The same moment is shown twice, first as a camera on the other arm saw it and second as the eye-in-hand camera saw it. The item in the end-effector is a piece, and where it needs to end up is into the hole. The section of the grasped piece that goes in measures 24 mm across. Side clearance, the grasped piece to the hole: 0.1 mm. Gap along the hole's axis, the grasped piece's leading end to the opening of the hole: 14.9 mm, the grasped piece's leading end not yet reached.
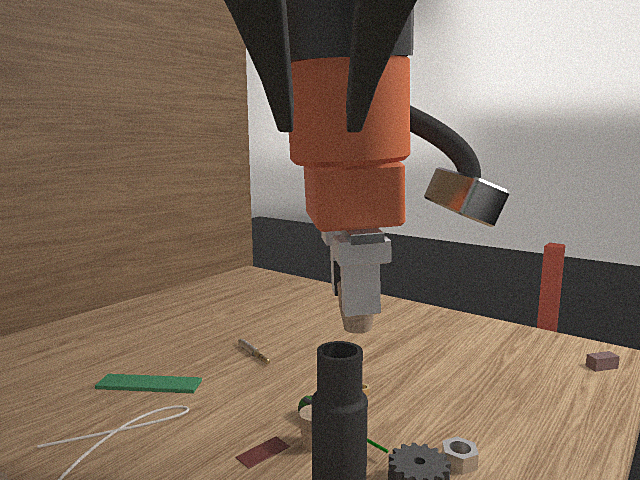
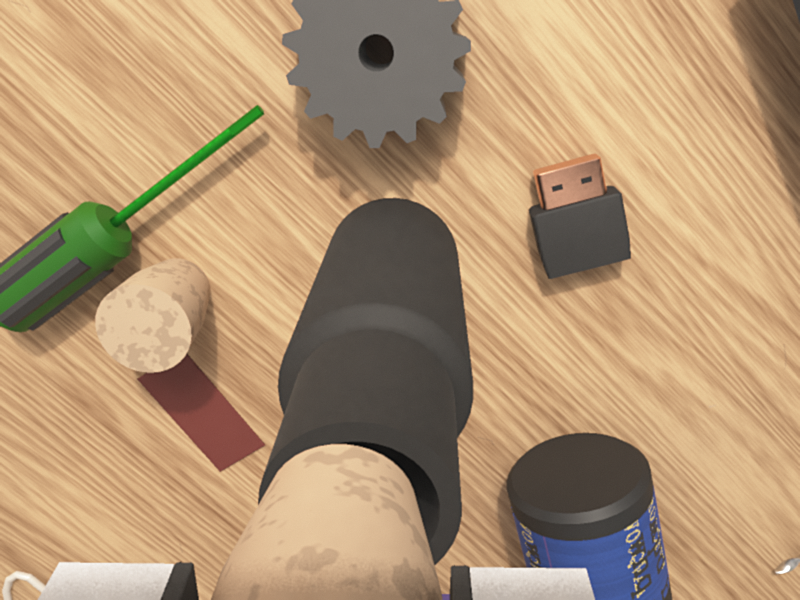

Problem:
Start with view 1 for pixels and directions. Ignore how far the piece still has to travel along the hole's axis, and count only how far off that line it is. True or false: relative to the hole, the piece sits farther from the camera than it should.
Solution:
True
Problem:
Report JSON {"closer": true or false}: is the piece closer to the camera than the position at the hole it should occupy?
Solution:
{"closer": false}
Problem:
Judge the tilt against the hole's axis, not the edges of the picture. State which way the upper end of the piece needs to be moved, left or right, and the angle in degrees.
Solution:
Right, 2 degrees
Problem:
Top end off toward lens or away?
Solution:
toward
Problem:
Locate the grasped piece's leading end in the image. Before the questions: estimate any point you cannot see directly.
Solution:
x=358, y=327
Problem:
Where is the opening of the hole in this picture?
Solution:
x=339, y=350
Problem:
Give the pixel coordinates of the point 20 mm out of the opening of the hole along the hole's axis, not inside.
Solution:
x=339, y=322
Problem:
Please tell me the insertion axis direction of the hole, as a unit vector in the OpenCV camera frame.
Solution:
[0.00, 0.98, 0.21]
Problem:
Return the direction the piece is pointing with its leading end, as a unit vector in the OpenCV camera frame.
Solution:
[0.05, 0.97, 0.24]
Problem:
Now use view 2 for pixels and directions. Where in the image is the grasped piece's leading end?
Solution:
x=342, y=505
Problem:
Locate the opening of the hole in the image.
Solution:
x=359, y=510
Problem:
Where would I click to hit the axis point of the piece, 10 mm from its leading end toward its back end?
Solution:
x=334, y=564
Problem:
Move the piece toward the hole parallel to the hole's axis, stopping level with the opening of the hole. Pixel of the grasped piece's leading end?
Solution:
x=353, y=439
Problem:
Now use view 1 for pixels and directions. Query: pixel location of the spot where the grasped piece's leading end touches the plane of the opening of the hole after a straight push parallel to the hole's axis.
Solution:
x=357, y=348
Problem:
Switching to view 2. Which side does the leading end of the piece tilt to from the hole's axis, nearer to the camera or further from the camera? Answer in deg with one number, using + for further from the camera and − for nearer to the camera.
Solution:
-3
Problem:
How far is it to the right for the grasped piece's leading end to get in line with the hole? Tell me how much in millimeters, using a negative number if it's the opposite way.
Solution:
2.5
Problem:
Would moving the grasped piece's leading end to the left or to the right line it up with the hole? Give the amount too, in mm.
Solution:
right, 2.5 mm
